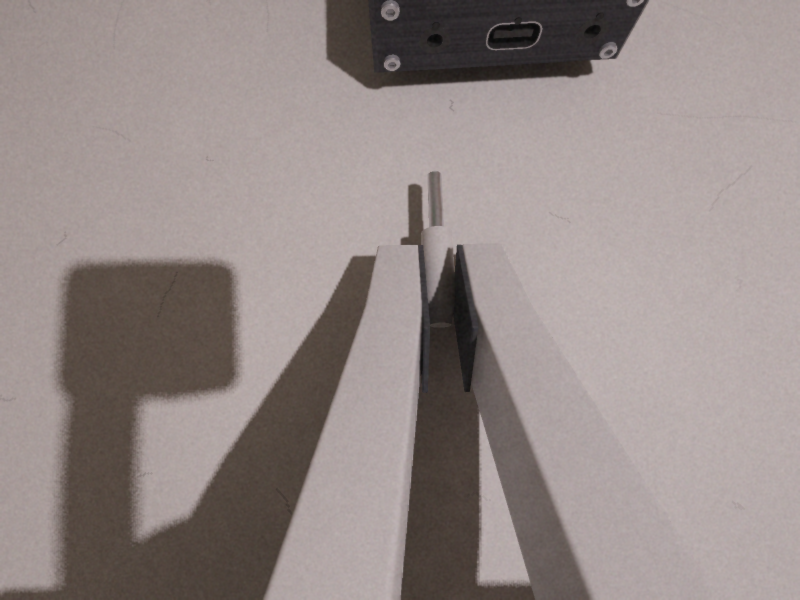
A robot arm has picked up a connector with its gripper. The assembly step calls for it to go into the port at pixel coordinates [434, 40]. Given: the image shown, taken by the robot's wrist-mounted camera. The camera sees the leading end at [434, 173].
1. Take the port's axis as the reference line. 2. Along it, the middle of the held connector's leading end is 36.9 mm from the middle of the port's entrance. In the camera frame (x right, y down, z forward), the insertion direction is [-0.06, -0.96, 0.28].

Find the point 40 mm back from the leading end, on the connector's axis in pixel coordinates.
[440, 312]
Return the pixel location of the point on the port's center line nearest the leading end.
[446, 154]
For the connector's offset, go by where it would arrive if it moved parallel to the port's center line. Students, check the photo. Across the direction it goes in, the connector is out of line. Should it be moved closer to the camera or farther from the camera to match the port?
Closer
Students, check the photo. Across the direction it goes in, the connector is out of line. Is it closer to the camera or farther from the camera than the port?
Farther
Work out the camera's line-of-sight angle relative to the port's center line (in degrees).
44 deg
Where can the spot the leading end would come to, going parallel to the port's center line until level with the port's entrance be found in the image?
[424, 65]
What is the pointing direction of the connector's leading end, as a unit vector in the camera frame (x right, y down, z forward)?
[-0.01, -0.96, 0.28]
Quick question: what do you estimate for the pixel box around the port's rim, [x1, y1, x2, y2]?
[426, 33, 442, 47]
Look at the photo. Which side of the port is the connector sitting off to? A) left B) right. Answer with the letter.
A
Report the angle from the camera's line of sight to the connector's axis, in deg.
58 deg
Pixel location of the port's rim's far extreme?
[435, 47]
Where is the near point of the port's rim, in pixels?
[434, 34]
